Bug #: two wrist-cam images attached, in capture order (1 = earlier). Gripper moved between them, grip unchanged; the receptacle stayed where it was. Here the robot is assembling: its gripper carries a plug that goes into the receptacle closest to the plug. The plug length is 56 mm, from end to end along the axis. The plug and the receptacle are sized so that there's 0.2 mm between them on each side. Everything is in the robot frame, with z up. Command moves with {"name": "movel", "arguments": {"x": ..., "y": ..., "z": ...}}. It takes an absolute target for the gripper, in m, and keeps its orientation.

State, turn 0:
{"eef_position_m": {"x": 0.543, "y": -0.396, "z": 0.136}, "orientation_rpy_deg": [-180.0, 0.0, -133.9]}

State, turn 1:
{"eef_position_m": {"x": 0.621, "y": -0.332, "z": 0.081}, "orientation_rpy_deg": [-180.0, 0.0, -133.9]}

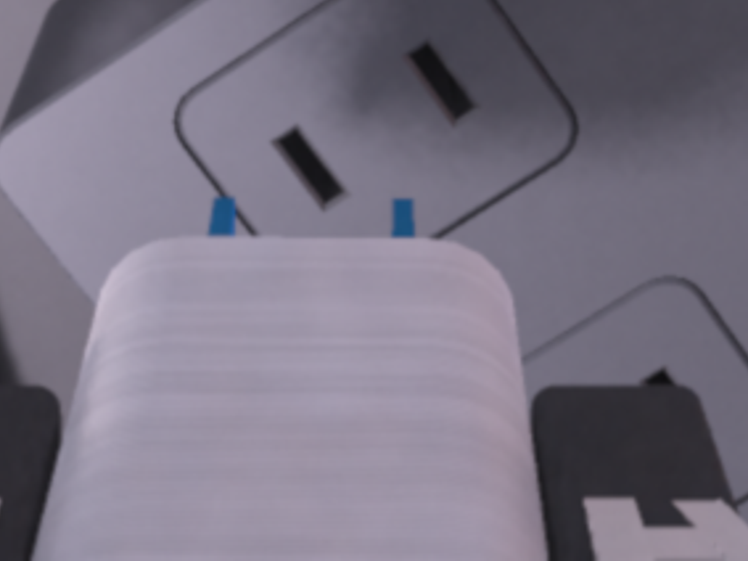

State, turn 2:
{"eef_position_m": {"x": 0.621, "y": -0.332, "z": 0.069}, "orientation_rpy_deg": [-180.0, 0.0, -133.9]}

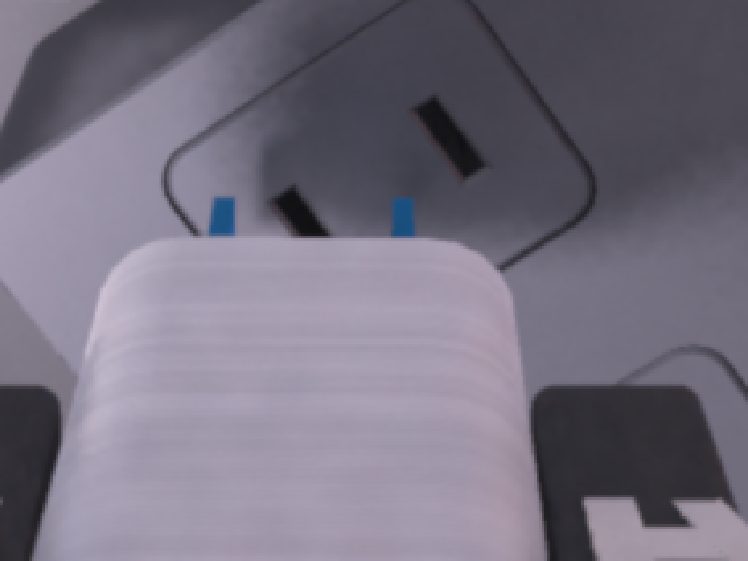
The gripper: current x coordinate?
0.621
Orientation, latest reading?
[-180.0, 0.0, -133.9]
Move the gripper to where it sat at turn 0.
{"name": "movel", "arguments": {"x": 0.543, "y": -0.396, "z": 0.136}}
